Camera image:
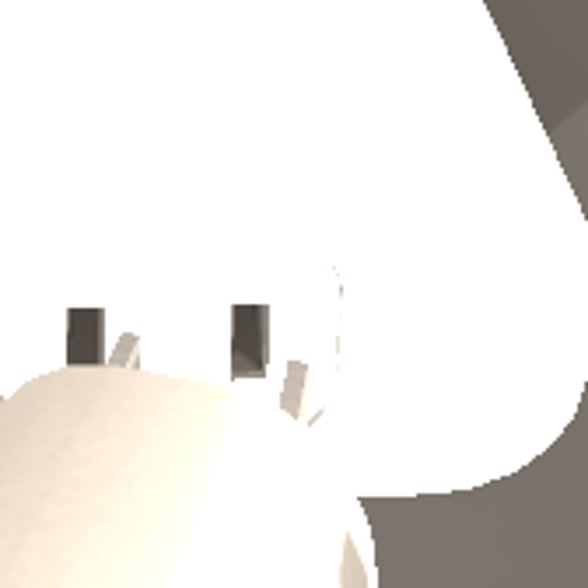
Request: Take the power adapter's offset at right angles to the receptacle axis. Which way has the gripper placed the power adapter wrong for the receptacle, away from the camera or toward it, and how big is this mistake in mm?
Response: Away from the camera, 1.2 mm.

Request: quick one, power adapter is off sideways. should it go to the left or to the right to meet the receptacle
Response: to the left

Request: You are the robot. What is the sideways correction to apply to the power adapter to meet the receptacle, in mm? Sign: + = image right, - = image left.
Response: -3.1 mm

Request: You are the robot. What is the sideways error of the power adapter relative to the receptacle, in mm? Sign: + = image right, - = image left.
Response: +3.1 mm

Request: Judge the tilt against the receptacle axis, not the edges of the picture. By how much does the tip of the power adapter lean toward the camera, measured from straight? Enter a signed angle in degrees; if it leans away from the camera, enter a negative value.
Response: -28°

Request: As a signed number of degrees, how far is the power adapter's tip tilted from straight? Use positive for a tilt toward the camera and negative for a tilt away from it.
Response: -28°

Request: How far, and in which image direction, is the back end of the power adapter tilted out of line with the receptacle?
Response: 13° to the left

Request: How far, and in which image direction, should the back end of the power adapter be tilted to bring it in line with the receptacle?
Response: 13° to the right
